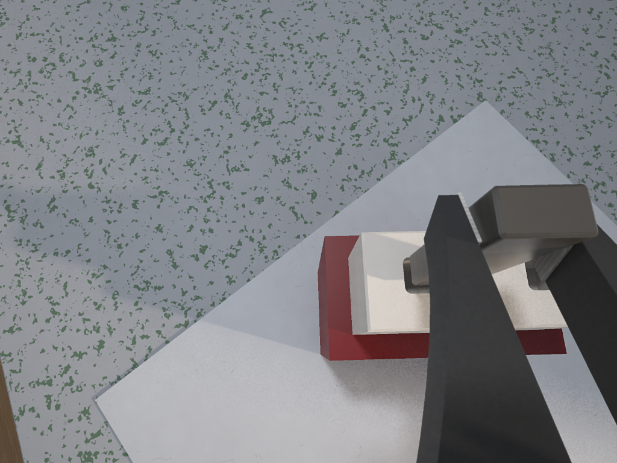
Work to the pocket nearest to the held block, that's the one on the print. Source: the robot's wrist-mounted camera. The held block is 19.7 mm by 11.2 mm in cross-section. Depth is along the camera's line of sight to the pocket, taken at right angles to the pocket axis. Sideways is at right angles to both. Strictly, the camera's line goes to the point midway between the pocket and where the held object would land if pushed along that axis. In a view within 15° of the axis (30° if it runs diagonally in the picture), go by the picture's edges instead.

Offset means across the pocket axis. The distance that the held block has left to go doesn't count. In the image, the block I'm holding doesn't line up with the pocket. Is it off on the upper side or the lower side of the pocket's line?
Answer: upper
